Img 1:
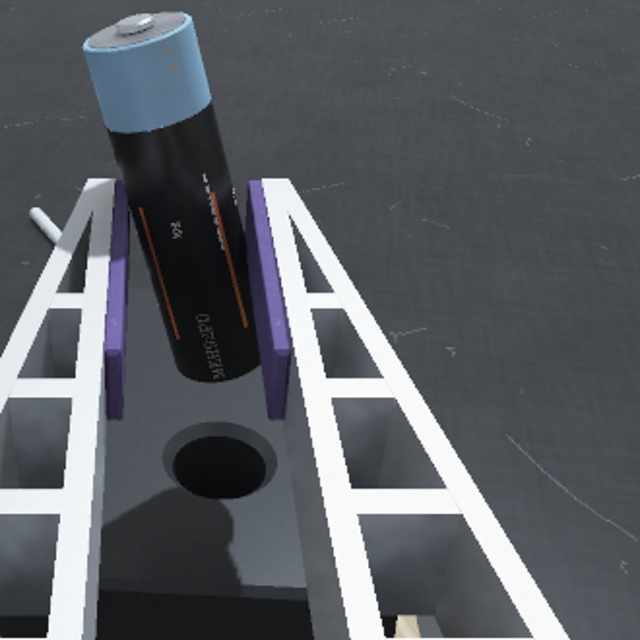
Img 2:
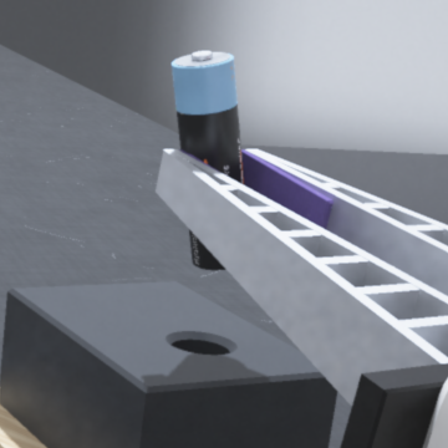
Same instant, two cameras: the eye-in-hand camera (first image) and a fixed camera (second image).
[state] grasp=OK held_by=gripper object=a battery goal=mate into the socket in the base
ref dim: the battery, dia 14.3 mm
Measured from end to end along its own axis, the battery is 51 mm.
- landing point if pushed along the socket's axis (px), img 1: [219, 476]
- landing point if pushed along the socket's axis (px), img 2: [209, 348]
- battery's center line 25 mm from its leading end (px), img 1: [183, 203]
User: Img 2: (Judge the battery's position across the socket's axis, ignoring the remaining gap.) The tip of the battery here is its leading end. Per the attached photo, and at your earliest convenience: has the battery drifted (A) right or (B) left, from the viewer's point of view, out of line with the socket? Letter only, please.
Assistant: A
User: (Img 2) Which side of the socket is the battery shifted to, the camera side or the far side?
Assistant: The camera side, 3.4 mm.
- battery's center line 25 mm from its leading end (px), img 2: [212, 162]
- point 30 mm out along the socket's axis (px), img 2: [216, 227]
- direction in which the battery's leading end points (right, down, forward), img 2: [0.13, 0.92, 0.38]
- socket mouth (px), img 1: [219, 458]
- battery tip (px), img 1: [223, 354]
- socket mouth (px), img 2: [201, 342]
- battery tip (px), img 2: [221, 260]
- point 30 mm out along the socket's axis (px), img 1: [225, 296]
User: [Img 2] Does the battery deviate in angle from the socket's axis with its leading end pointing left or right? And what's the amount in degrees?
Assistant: 12 deg right
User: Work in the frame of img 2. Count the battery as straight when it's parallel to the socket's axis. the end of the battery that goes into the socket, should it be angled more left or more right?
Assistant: left
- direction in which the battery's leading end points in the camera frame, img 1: [0.25, 0.89, 0.38]
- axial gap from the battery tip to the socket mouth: 22.8 mm
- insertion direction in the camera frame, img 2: [-0.10, 0.96, 0.28]
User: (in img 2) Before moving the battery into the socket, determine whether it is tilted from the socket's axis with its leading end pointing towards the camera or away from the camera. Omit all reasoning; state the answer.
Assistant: away
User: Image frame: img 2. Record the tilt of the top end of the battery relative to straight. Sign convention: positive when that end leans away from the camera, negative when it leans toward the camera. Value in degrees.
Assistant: -8°
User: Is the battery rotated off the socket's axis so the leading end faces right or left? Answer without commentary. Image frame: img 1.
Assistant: right
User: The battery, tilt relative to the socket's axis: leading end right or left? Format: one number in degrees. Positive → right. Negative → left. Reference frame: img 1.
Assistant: +14
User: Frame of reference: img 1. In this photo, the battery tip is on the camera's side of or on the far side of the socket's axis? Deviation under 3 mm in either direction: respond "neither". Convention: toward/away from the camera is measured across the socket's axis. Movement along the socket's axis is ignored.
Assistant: camera's side
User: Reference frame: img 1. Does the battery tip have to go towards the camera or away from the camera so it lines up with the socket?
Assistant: away
